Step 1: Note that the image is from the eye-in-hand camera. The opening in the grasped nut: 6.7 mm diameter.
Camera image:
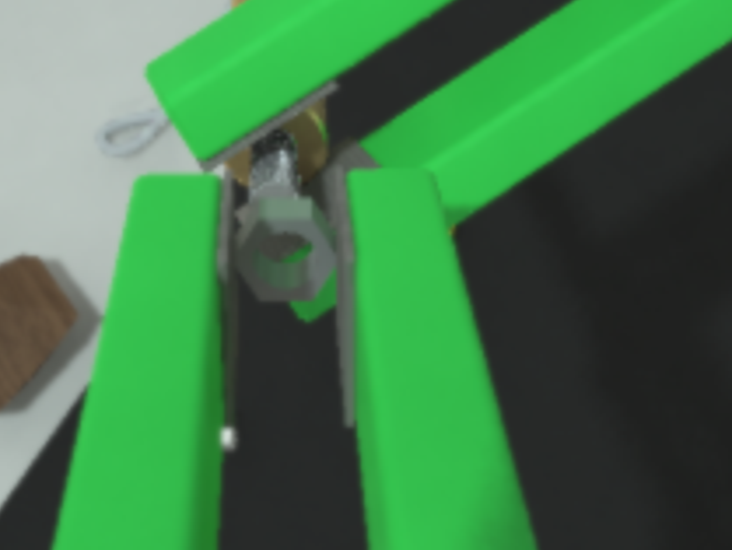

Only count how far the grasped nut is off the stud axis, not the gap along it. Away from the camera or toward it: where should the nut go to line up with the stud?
Away from it

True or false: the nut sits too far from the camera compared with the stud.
False

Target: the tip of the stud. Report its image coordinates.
[274, 204]

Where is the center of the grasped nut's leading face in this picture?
[285, 236]

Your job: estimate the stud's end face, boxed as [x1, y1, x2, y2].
[249, 182, 299, 226]

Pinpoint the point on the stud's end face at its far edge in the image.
[274, 227]

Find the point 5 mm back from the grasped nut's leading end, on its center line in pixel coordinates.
[285, 260]

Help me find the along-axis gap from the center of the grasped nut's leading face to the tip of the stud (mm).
10.9

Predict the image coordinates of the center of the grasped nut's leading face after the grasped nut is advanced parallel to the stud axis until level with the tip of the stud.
[284, 189]

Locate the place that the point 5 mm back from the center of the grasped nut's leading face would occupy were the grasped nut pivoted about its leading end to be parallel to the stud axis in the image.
[286, 260]
